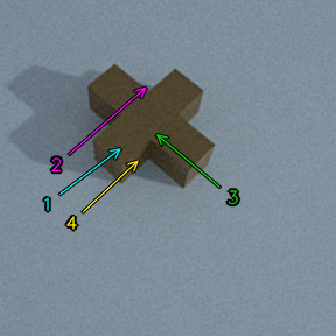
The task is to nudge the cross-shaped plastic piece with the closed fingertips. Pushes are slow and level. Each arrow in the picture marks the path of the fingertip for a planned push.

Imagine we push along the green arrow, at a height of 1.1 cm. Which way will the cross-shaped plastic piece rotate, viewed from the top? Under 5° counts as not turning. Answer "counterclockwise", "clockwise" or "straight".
straight
